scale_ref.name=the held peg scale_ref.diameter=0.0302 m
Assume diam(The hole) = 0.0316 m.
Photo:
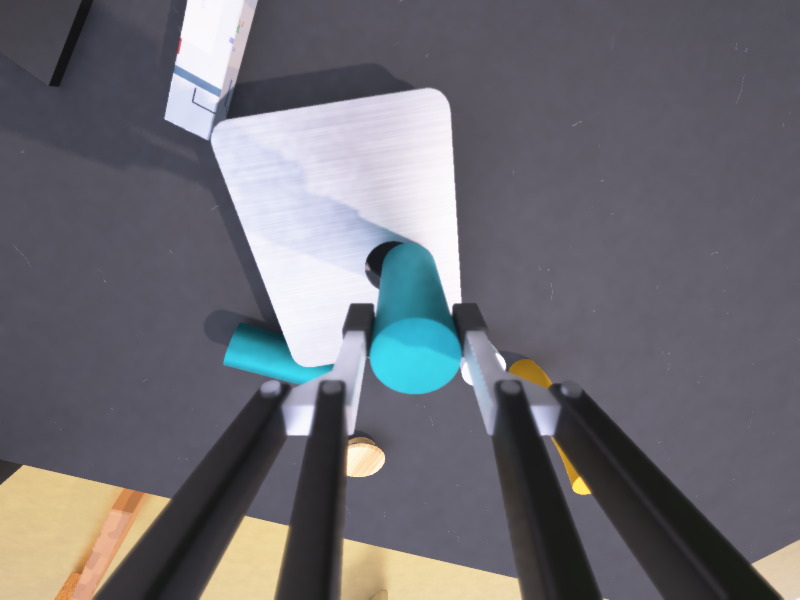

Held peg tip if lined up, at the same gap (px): (393, 269)
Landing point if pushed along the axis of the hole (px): (408, 267)
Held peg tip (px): (409, 269)
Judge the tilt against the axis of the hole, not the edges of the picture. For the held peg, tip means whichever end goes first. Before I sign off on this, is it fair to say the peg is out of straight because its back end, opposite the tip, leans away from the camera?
No
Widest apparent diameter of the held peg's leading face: 54 px
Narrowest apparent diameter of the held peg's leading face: 50 px
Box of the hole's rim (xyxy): [364, 241, 420, 292]
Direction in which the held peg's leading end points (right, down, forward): [0.00, -0.43, 0.90]
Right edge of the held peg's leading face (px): (435, 263)
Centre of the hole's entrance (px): (392, 267)
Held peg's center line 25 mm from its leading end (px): (410, 286)
